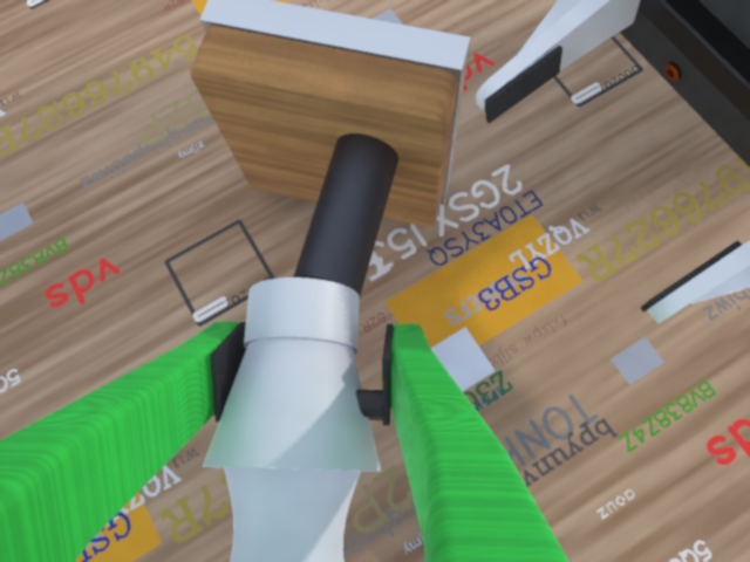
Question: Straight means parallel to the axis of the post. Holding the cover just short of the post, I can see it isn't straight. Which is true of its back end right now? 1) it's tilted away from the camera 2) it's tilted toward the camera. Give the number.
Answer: 2

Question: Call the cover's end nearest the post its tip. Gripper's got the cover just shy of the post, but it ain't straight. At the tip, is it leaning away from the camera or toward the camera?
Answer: Away

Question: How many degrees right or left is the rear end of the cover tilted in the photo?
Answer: 13° right.

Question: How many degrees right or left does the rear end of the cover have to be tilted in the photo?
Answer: 13° left.

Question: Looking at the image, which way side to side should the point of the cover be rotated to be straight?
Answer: Right

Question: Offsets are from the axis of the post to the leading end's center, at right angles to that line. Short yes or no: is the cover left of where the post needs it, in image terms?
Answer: Yes
